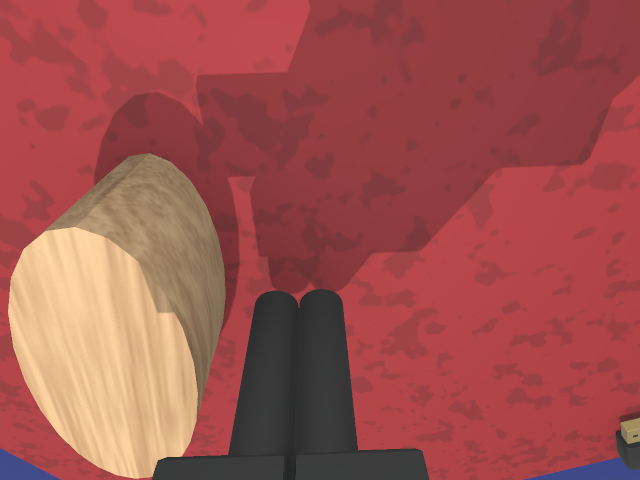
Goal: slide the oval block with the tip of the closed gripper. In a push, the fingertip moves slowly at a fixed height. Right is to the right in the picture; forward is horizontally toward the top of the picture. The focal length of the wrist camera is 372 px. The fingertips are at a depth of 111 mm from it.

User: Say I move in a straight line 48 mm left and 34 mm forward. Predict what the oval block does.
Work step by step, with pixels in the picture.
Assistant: The push goes from (299, 315) to (98, 219).
In the picture, it goes mostly left.
The center of mass is at (141, 331). Projected to the push's height, it's at (146, 322).
The push's line passes above the center of mass.
Pushing left, above the center of mass, turns it counterclockwise.
Answer: It slides, and turns counterclockwise by about 40° (seen from above).
